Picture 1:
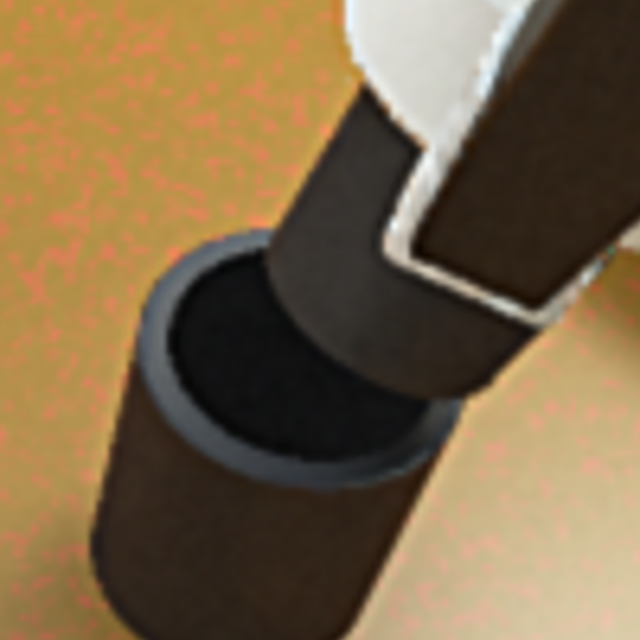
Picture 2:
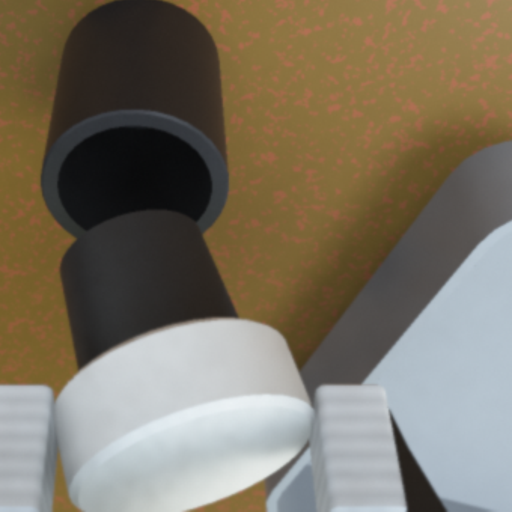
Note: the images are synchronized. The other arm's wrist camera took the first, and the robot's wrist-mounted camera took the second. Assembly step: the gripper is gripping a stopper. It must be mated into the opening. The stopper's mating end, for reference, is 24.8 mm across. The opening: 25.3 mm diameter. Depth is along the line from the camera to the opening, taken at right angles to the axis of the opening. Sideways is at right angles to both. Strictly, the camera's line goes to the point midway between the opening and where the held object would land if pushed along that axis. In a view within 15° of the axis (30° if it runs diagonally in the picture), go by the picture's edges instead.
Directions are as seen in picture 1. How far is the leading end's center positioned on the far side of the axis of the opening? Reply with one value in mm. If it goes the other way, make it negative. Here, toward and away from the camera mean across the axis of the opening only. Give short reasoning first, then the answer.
Picture 1: leading end at [384, 303], opening at [303, 350]
Picture 2: leading end at [131, 255], opening at [134, 188]
Let g be the gap along the axis, d the offset away from picture 1's camera, and s the offset to the right in picture 1
s ≈ 5.3 mm
In picture 1 it looks 6.0 mm out along the axis: 0.64 g + 0.77 d - 0.02 s = 6.0
In picture 2 it looks 0.0 mm across the axis (right is positive): 0.99 d + 0.11 s = 0.0
Solving: g = 10.2 mm, d = -0.6 mm
So: -0.6

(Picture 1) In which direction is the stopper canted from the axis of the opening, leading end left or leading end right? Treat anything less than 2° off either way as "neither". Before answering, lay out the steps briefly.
Leading end at [384, 303]
10 mm back along its center line: [448, 219]
If it were straight, that would be at [415, 228]
The difference has a component of 28.5 px right
At about 12.28 px/mm, that's 28.5 / 12.28 = 2.3 mm
Its rear end leans asin(2.3 / 10) = 13° that way, so its leading end points left
So: Left

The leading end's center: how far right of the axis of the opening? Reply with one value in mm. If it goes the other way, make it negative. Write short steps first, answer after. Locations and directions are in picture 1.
Leading end at [384, 303], opening at [303, 350]
Gap along the axis ≈ 10.2 mm
Pushed straight in, it lands at [356, 373]
Its miss has a component of 58.2 px right
Scale that way ≈ 11.01 px/mm
Offset = 58.2 / 11.01 = 5.3 mm
So: 5.3

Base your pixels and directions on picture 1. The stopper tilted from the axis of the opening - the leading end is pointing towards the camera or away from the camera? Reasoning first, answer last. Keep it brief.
If it were straight, the stopper would be seen about 42° from end-on
It's seen about 59° from end-on
Its rear end leans 59 - 42 = 17° away from the camera, so its leading end points towards the camera
So: Towards
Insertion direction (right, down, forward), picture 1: [-0.02, 0.52, 0.85]
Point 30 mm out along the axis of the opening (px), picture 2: [128, 328]
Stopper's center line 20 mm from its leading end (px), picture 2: [166, 368]
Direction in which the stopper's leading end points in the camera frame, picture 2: [-0.28, -0.73, 0.62]
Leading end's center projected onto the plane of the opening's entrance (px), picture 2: [133, 212]

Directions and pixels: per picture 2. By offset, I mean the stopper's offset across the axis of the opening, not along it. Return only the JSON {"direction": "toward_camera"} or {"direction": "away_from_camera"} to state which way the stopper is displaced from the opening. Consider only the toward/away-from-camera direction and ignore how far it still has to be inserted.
{"direction": "away_from_camera"}

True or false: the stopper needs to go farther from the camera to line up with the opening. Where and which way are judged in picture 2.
False

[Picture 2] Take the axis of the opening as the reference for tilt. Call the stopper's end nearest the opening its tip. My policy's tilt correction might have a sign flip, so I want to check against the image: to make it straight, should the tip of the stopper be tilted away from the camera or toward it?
The tip should be tilted away from the camera.

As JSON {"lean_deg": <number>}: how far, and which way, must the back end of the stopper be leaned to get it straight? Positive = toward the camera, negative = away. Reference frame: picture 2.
{"lean_deg": 12}
